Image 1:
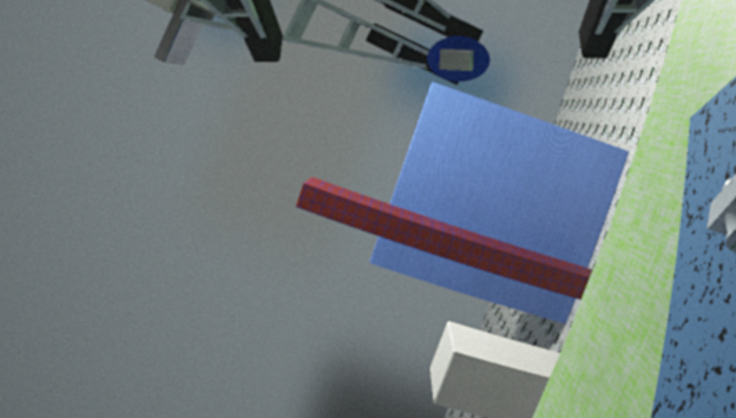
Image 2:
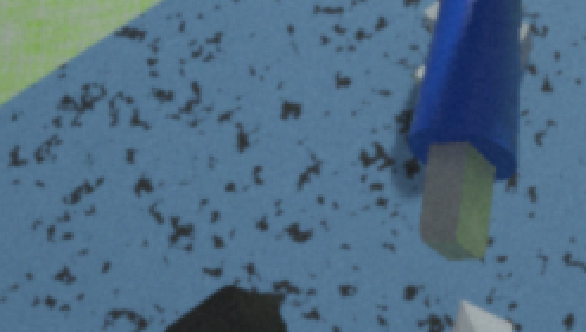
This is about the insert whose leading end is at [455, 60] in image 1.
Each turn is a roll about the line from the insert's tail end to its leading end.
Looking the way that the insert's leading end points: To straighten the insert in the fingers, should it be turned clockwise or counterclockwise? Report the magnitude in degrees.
counterclockwise, 22.9°

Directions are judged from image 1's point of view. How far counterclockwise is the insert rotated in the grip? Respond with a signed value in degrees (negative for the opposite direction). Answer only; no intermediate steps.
22.9
